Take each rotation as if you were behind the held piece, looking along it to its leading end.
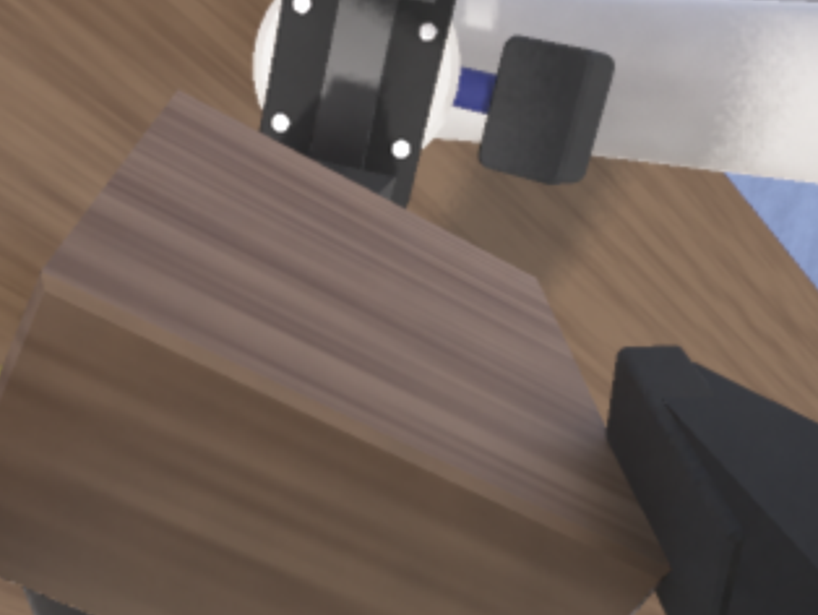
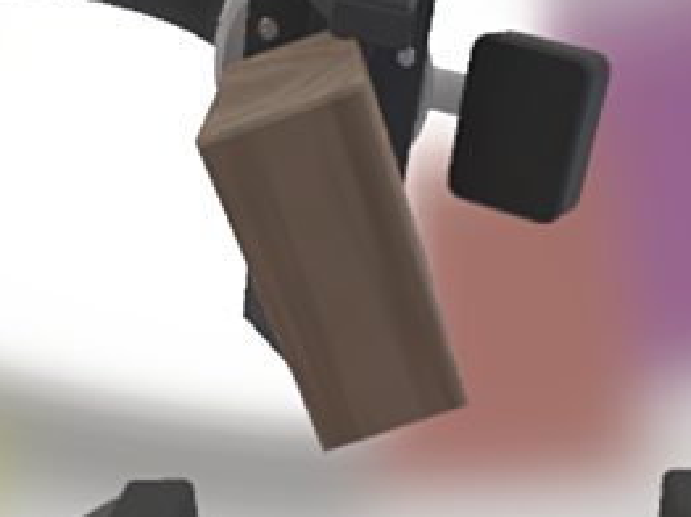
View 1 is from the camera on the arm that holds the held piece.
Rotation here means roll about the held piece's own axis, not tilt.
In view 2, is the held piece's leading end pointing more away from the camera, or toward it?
Toward
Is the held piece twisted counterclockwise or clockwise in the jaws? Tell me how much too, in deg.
28 degrees clockwise
